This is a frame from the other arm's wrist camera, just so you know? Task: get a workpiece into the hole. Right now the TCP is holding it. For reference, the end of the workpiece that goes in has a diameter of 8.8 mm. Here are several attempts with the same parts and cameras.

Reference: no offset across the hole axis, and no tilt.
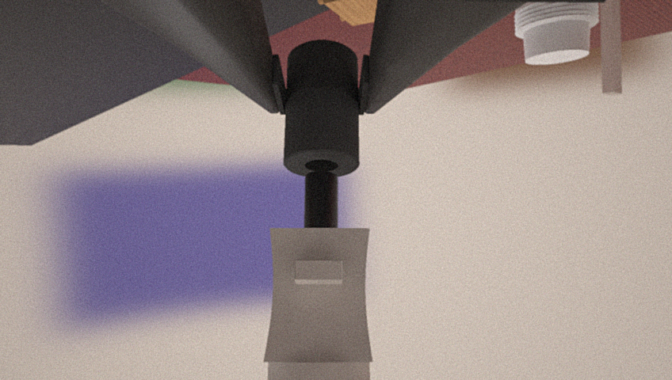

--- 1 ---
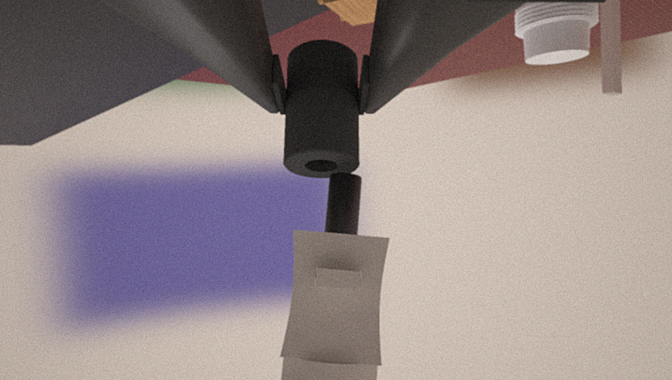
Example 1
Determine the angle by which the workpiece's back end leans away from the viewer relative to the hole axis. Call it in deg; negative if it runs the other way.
+8
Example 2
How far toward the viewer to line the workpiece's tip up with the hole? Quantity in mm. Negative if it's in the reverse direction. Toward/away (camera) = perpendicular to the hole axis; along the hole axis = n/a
+1.4
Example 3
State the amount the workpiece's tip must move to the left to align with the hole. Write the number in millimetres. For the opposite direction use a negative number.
+6.6

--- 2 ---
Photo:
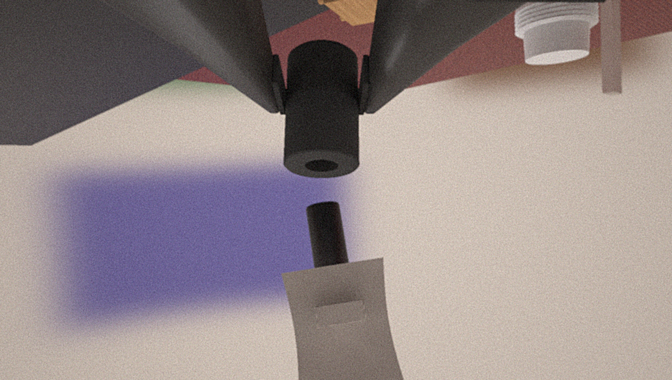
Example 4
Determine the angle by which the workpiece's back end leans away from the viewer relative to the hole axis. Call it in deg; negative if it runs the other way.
+3
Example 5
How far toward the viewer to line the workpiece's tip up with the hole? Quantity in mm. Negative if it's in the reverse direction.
-1.7
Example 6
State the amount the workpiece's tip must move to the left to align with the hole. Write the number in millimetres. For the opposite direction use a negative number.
+0.4

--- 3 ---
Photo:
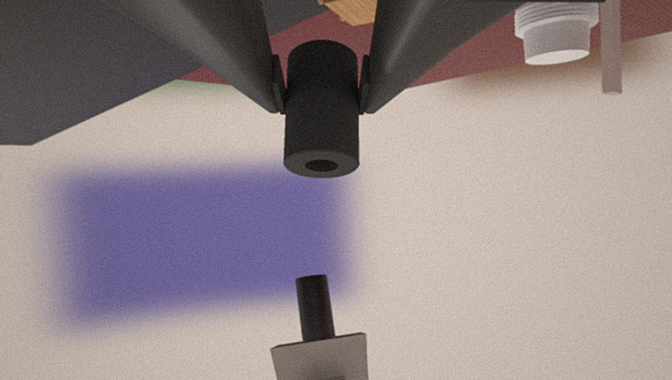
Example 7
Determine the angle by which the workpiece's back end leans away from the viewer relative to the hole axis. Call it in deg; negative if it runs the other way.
+2
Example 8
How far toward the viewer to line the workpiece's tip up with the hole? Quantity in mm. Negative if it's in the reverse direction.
+10.6
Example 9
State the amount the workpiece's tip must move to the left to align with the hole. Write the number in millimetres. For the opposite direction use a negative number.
-2.4

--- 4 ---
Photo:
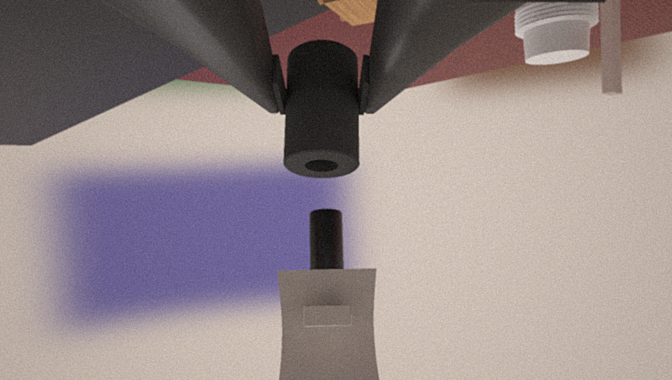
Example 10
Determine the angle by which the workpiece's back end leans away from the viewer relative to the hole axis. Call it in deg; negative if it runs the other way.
0
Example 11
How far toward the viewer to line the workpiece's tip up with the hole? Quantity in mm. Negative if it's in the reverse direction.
+3.3
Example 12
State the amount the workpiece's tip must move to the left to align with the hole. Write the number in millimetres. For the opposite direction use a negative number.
+1.3

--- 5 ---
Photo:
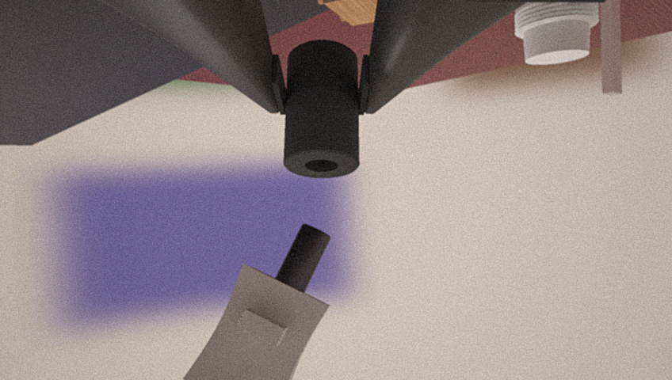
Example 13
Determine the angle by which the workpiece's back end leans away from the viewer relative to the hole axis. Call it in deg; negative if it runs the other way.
+6
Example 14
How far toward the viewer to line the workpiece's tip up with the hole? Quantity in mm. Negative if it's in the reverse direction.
+7.0
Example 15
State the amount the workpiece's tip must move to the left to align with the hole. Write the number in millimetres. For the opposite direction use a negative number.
-1.0

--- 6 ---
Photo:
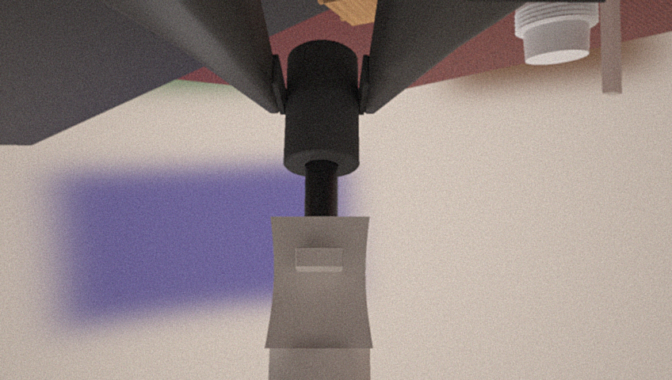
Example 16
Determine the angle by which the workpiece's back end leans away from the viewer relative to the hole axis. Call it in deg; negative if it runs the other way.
0
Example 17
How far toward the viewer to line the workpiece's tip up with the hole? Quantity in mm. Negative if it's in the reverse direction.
0.0
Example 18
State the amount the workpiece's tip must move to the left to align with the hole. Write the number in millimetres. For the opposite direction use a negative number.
0.0

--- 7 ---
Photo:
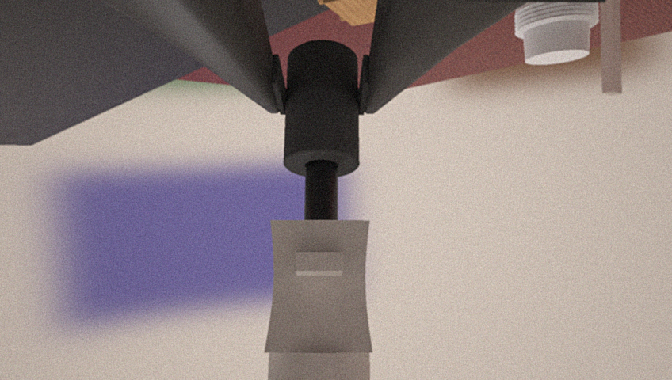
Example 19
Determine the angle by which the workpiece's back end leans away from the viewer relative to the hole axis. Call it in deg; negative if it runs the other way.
0
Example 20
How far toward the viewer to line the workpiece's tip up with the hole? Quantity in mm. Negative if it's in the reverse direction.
0.0
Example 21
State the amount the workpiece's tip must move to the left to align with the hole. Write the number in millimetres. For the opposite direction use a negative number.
+0.1
